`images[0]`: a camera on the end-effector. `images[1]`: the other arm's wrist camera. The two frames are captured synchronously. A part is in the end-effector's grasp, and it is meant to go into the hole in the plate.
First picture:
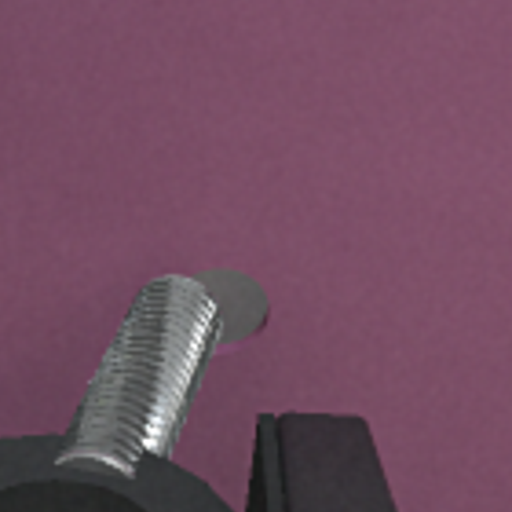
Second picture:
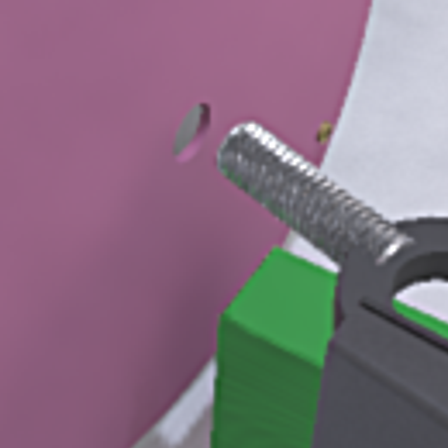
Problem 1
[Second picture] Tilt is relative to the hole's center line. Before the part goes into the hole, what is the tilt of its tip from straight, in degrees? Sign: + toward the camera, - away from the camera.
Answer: -11°
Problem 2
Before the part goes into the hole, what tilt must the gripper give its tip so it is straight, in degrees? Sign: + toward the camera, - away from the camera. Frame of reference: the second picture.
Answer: +11°
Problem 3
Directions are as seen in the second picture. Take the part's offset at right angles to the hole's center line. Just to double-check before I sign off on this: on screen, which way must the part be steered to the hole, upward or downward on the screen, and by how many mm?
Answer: Downward, 1.1 mm
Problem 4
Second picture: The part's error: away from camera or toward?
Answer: Toward the camera.
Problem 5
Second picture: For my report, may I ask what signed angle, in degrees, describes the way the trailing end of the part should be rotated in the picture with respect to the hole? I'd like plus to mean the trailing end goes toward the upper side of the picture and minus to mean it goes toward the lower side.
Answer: +10°
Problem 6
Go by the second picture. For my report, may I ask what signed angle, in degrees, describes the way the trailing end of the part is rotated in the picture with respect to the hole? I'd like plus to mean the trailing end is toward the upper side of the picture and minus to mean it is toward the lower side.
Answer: -10°
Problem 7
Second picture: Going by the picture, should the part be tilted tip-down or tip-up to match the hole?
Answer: tip-down
